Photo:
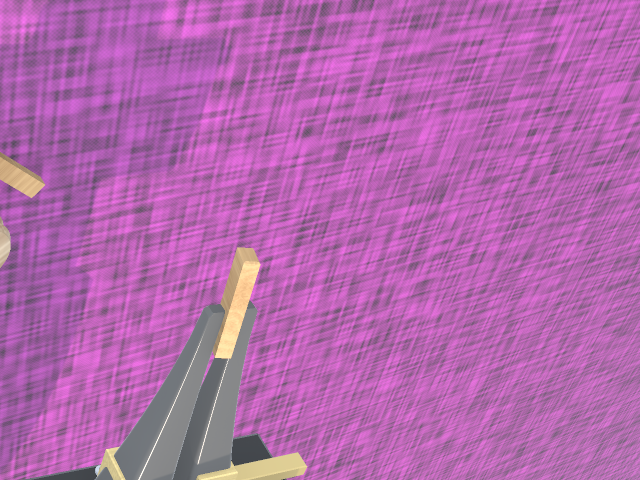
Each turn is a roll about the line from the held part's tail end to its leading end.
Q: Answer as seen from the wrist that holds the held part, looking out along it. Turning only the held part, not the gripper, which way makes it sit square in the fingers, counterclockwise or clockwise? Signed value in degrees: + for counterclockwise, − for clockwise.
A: -14.0
